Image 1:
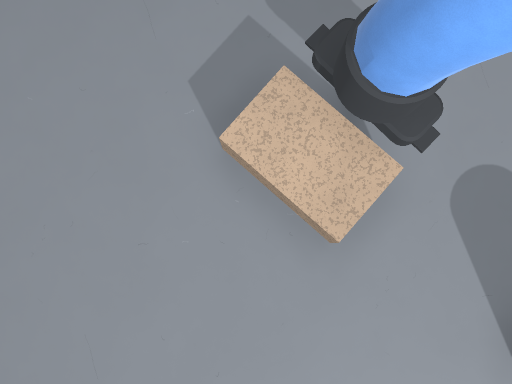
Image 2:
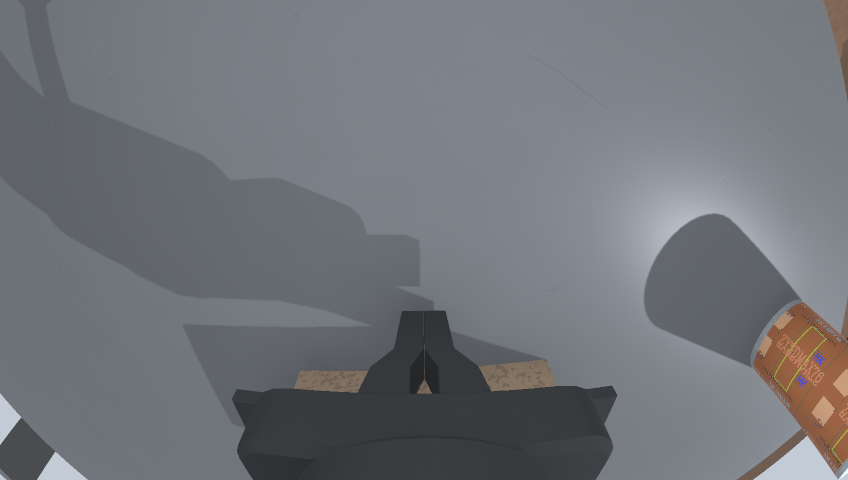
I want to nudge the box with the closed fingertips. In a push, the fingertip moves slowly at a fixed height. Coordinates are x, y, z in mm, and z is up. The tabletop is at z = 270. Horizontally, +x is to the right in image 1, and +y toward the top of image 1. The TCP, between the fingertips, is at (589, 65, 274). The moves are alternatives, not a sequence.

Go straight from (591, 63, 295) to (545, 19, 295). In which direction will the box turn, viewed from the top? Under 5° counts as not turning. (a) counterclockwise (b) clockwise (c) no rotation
c

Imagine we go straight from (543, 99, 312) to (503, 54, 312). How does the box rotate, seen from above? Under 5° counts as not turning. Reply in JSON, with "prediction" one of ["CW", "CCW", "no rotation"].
{"prediction": "CCW"}

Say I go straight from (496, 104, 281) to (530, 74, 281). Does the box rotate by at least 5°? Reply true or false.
true

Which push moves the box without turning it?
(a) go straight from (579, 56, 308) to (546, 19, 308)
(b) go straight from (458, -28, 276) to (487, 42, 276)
(a)

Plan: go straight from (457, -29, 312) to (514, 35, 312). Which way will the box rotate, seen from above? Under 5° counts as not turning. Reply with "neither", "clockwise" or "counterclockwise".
clockwise

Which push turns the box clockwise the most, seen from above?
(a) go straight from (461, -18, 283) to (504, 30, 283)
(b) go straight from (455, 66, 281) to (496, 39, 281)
(a)

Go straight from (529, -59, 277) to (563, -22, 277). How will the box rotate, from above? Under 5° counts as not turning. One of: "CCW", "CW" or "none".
CCW

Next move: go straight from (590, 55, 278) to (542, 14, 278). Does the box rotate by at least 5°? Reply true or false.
false

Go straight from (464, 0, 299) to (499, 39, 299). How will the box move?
It slides, and turns clockwise by about 25° (seen from above).

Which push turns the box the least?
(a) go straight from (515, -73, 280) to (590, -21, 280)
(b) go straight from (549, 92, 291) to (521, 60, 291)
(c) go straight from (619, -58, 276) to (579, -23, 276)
(c)
